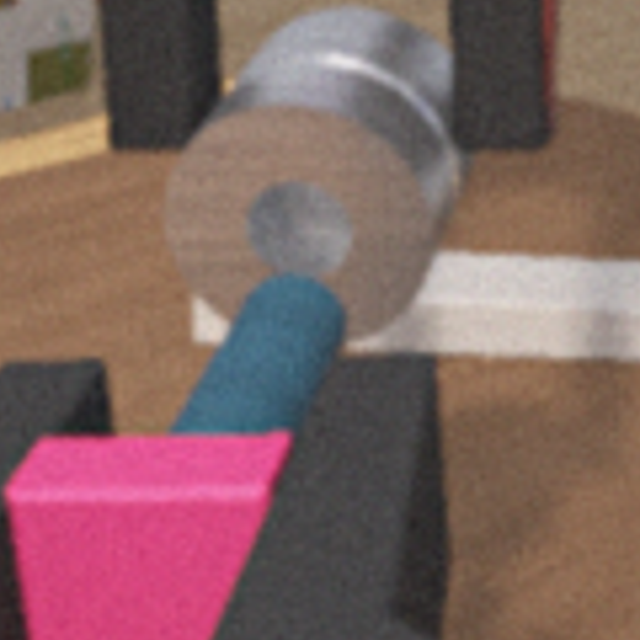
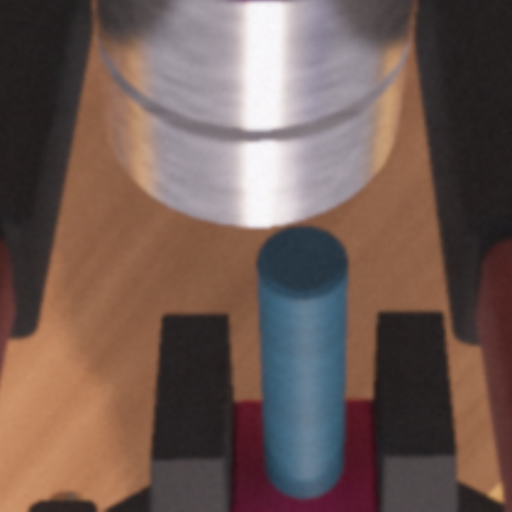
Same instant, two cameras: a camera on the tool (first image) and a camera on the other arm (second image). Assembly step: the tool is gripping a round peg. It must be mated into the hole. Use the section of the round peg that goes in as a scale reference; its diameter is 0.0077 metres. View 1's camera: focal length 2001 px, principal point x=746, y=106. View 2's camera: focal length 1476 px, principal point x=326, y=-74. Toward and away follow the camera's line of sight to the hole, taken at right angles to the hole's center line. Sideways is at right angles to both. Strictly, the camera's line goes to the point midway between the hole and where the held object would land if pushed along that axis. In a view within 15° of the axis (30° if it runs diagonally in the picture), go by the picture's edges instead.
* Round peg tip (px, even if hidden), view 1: x=295, y=319
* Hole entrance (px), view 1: x=298, y=230
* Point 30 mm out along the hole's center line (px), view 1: x=187, y=426
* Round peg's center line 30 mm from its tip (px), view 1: x=185, y=534
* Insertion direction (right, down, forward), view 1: [0.04, -0.38, 0.92]
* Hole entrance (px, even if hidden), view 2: x=252, y=102
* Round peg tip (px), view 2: x=302, y=257
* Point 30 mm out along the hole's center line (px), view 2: x=246, y=319
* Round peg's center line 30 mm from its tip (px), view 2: x=304, y=455
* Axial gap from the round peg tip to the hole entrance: 17.9 mm
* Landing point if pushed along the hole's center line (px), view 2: x=311, y=120
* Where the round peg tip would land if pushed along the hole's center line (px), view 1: x=351, y=212

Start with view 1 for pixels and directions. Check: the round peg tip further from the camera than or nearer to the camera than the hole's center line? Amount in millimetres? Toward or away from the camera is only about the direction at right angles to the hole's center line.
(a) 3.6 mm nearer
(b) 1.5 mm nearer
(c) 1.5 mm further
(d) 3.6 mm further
a

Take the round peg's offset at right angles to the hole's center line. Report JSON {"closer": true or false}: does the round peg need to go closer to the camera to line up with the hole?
{"closer": false}

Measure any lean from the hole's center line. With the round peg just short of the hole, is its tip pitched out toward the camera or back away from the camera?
Back away from the camera

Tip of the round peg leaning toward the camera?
No

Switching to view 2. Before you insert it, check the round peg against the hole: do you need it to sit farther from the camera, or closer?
Farther

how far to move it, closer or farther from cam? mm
farther, 1.4 mm
